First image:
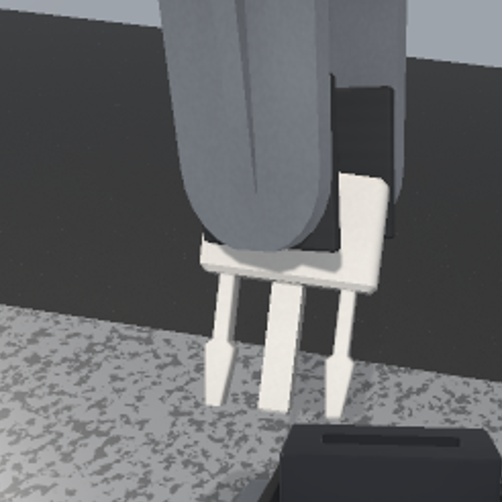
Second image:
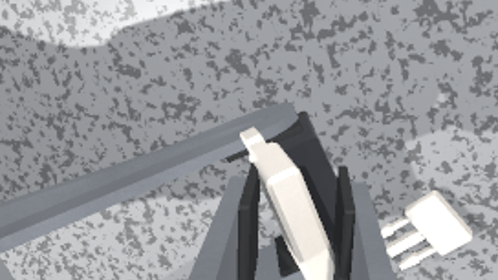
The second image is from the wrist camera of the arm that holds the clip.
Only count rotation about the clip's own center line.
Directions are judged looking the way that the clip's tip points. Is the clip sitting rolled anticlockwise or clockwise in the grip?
anticlockwise

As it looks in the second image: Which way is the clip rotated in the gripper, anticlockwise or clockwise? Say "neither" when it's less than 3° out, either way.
anticlockwise
